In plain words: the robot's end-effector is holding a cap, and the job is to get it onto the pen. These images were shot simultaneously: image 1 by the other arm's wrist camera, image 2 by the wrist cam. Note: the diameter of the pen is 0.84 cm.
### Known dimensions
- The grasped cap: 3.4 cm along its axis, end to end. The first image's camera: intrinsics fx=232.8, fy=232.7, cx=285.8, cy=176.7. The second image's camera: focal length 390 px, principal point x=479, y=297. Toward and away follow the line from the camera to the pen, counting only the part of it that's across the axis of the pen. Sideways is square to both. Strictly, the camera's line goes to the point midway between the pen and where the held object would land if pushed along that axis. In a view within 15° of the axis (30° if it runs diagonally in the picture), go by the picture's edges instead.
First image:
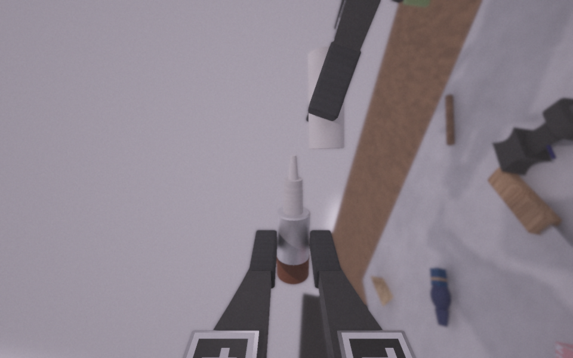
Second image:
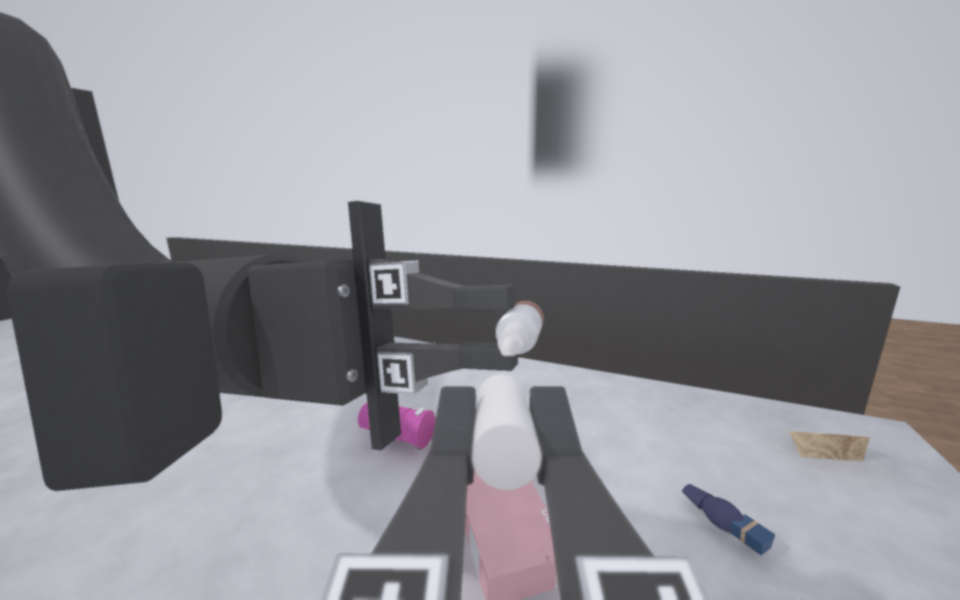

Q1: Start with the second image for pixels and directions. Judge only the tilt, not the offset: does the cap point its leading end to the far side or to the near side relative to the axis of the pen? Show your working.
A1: Leading end at x=501, y=397
30 mm back along its center line: x=505, y=447
If it were straight, that would be at x=477, y=450
The difference has a component of 15.2 px to the near side
At about 4.44 px/mm, that's 15.2 / 4.44 = 3.4 mm
Its rear end leans asin(3.4 / 30) = 7° that way, so its leading end points to the far side
Answer: far side
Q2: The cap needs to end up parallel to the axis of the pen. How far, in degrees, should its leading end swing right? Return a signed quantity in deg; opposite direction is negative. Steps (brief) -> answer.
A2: Leading end at x=501, y=397
30 mm back along its center line: x=505, y=447
If it were straight, that would be at x=477, y=450
The difference has a component of 23.8 px right
At about 4.97 px/mm, that's 23.8 / 4.97 = 4.8 mm
Its rear end leans asin(4.8 / 30) = 9° that way, so its leading end points left
Answer: 9
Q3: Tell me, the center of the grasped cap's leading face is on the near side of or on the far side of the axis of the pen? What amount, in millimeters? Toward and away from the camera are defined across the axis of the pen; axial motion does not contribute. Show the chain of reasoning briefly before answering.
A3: The second image: leading end at x=501, y=397, pen at x=505, y=351
The first image: leading end at x=326, y=148, pen at x=293, y=155
Let g be the gap along the axis, d the offset away from the second image's camera, and s the offset to the right in the second image
s ≈ 4.9 mm
In the second image it looks 11.5 mm out along the axis: 0.29 g + 0.95 d - 0.07 s = 11.5
In the first image it looks 2.4 mm out along the axis: 0.98 g - 0.1 d + 0.18 s = 2.4
Solving: g = 2.7 mm, d = 11.6 mm
Answer: 11.6 mm to the far side
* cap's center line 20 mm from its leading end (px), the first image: x=326, y=94
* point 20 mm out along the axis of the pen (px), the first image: x=293, y=101
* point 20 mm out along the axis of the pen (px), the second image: x=492, y=372
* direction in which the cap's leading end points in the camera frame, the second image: [0.03, -0.09, 1.00]
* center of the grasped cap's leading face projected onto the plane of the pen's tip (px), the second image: x=502, y=393
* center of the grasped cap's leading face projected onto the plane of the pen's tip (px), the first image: x=326, y=155
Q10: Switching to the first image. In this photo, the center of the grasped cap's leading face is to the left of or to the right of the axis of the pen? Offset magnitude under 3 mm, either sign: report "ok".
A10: right
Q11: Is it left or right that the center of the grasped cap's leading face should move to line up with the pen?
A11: left
